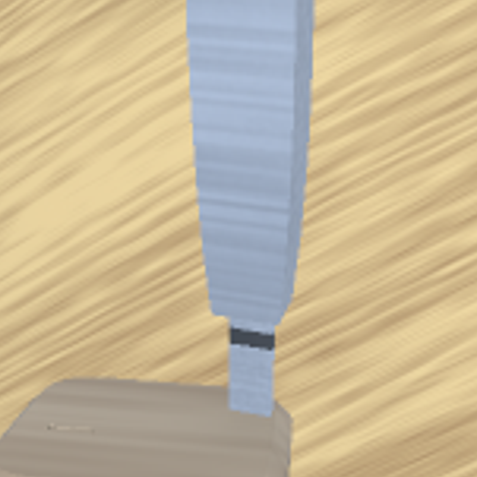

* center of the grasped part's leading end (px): (250, 411)
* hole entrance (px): (70, 429)
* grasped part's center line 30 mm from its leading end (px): (252, 136)
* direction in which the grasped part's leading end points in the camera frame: [0.06, 0.83, 0.56]

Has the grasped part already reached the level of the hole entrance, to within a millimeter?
yes
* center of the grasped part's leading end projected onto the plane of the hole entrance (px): (250, 418)

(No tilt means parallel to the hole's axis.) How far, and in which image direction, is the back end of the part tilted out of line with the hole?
3° to the left

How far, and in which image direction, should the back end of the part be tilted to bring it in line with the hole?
3° to the right

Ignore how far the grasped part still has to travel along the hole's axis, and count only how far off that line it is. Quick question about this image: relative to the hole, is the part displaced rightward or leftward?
It's displaced rightward.

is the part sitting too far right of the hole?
yes

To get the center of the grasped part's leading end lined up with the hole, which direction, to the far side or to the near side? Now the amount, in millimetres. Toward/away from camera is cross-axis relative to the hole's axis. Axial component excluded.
near side, 4 mm

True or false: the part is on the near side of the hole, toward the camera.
False

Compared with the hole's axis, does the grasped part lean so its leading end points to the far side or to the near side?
far side

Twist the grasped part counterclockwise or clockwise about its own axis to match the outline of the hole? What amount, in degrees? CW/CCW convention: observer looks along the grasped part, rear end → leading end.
Unclear from this view: somewhere between 6° clockwise and 28° counterclockwise. I'd look again from closer, or from another side.
